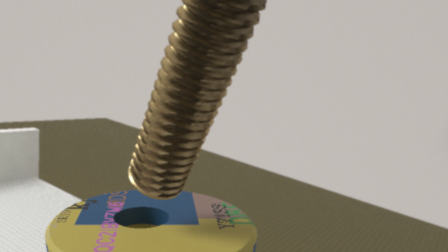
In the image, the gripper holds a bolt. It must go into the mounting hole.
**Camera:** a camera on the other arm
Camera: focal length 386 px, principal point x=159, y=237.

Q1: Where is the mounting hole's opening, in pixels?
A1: x=141, y=216
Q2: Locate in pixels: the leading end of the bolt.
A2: x=155, y=180
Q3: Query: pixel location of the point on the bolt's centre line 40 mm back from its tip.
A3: x=211, y=32
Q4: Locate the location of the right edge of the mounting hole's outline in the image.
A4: x=169, y=216
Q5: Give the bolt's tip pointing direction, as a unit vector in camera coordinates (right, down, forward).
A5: [-0.28, 0.63, 0.72]
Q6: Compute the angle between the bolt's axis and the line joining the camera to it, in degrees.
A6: 51°
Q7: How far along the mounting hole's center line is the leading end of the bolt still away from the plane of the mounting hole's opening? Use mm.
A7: 12.1 mm
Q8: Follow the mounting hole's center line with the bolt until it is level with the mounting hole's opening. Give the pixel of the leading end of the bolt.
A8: x=155, y=221
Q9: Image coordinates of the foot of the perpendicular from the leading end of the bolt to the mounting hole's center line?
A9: x=140, y=177
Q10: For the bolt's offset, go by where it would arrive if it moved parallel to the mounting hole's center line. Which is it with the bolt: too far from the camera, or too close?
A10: Too close to the camera, 3.3 mm.
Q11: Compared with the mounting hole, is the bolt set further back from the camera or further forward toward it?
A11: Further forward
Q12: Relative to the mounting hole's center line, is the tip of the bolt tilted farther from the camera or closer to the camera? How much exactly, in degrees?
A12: Farther, 24°
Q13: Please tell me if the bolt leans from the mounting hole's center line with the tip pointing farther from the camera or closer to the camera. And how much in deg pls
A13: Farther, 24°
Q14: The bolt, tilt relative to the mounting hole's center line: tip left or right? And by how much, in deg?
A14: Left, 16°
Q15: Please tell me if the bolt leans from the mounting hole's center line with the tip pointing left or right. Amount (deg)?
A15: Left, 16°
